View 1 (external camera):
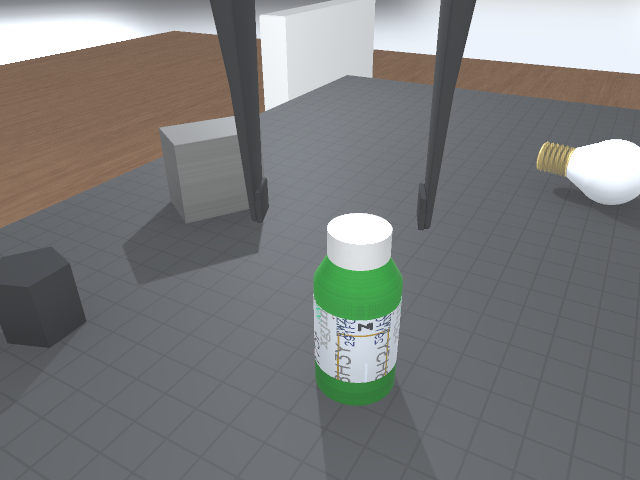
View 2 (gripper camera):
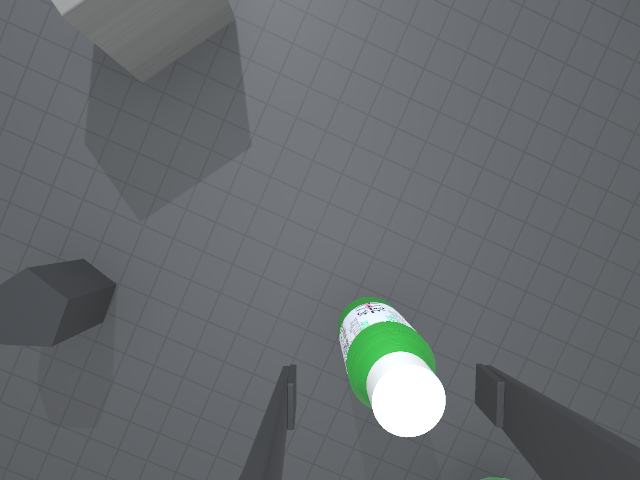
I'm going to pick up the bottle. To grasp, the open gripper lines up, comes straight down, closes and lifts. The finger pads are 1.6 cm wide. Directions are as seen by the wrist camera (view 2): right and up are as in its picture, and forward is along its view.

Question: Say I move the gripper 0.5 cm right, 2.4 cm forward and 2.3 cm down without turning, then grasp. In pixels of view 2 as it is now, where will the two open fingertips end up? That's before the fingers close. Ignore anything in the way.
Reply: (311, 411) and (460, 410)

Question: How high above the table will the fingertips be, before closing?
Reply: 6.3 cm

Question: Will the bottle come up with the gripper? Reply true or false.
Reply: false

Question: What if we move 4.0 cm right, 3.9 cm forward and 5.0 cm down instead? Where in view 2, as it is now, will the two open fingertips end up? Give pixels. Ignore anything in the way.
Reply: (382, 450) and (517, 449)

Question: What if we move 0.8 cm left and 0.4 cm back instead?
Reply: (274, 389) and (458, 387)

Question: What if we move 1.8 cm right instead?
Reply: (346, 384) and (523, 383)

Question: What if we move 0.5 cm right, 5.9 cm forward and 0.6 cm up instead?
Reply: (313, 325) and (434, 325)
